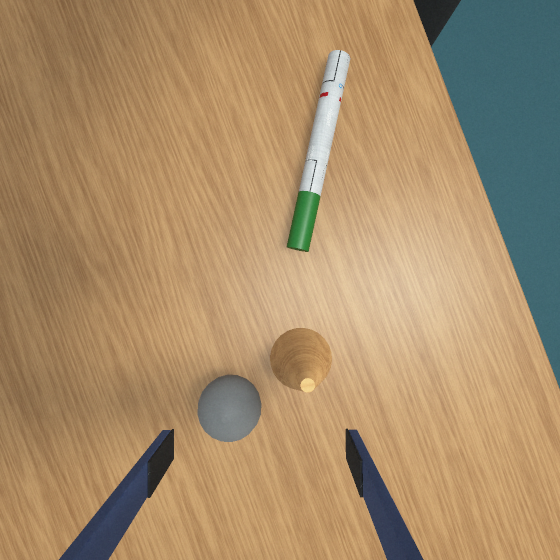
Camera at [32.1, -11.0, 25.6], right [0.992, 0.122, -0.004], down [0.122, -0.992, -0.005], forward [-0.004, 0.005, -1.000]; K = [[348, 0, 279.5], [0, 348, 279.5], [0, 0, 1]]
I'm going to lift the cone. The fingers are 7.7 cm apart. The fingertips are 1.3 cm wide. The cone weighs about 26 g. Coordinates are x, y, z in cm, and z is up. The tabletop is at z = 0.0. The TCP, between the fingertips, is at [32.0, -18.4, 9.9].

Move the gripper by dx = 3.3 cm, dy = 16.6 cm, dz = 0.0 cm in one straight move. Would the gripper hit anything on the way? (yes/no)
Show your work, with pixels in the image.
Path of the gripper's tip: [259, 443] to [377, 87]
Height above the table: 9.9 cm to 9.9 cm
Nothing is in the way.
Answer: no
